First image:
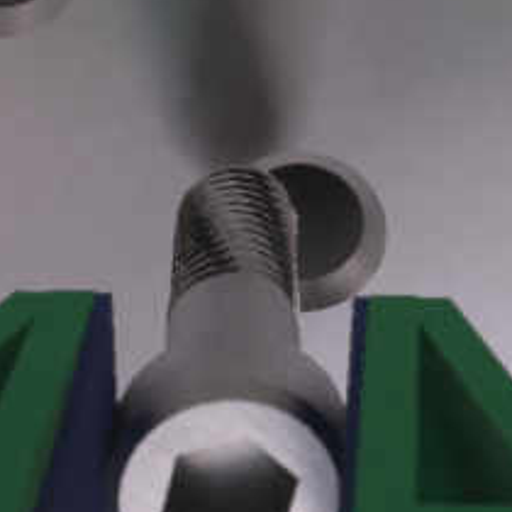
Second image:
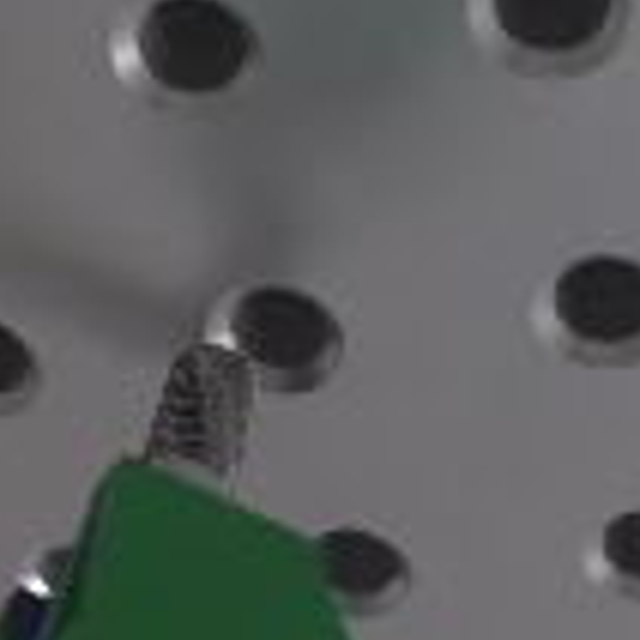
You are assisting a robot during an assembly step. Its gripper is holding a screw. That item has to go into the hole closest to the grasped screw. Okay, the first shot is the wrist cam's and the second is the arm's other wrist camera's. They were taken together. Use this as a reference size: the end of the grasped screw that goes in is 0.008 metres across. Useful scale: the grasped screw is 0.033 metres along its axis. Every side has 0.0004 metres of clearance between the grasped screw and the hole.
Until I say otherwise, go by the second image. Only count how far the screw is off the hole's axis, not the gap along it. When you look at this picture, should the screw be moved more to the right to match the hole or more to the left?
right
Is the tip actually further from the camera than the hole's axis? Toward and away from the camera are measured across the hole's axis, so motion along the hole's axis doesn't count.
Yes
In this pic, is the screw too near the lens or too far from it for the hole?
Too far
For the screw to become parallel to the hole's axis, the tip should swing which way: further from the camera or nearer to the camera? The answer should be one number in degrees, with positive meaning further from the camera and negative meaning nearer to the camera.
-5
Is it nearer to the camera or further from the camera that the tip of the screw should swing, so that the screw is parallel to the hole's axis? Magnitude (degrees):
5 degrees nearer
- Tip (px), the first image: (235, 217)
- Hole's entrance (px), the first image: (299, 232)
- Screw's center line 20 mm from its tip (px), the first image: (232, 369)
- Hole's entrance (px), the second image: (275, 340)
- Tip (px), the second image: (215, 379)
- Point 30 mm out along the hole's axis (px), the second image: (201, 593)
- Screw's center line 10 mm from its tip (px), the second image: (194, 451)
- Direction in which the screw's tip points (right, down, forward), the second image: [0.07, -0.59, 0.80]
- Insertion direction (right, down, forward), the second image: [0.11, -0.65, 0.75]
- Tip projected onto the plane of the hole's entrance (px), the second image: (224, 351)
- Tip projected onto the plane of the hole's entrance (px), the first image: (241, 193)
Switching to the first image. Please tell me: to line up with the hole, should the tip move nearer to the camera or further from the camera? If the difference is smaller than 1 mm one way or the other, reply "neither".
Further
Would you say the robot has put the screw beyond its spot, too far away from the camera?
No
